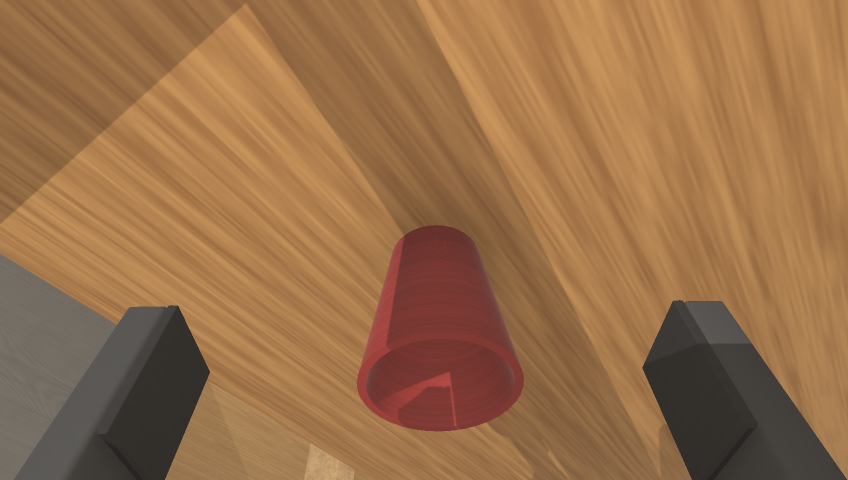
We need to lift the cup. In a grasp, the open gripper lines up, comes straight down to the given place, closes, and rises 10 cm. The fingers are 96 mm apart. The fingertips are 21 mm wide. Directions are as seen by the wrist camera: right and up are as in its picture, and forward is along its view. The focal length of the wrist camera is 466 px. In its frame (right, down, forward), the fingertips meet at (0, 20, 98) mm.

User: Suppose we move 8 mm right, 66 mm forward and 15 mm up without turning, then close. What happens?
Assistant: The fingers miss it, and close on air.

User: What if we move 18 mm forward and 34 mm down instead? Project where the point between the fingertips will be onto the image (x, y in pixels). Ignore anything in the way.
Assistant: (425, 460)

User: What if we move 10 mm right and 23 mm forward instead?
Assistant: (465, 318)

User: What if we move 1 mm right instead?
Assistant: (429, 337)

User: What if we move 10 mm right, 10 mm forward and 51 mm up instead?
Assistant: (468, 107)
